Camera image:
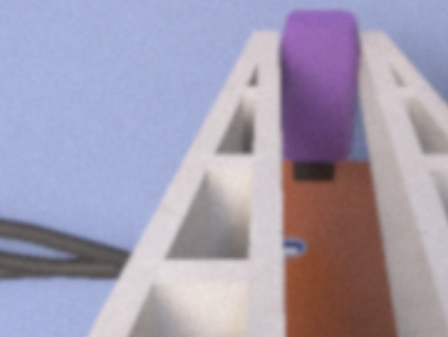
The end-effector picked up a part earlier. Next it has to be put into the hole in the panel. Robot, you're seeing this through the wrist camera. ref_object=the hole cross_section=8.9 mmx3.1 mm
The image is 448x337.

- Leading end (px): [313, 178]
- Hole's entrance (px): [278, 246]
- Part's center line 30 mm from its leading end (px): [319, 51]
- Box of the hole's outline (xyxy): [255, 241, 302, 252]
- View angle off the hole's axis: 48 deg
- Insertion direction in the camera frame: [0.00, 0.86, 0.51]
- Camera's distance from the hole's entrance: 16.4 cm
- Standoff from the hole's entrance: 9 mm
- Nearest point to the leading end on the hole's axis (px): [279, 209]
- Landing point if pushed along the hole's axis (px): [311, 215]
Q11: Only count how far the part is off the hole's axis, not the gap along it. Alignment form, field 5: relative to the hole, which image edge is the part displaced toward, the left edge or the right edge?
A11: Right edge
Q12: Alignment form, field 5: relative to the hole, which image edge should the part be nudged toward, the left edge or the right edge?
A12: Left edge
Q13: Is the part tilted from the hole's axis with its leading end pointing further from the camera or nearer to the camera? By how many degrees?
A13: Further, 6 deg
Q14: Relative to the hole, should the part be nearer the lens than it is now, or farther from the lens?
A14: Nearer
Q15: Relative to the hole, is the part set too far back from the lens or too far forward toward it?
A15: Too far back from the lens, 9 mm.
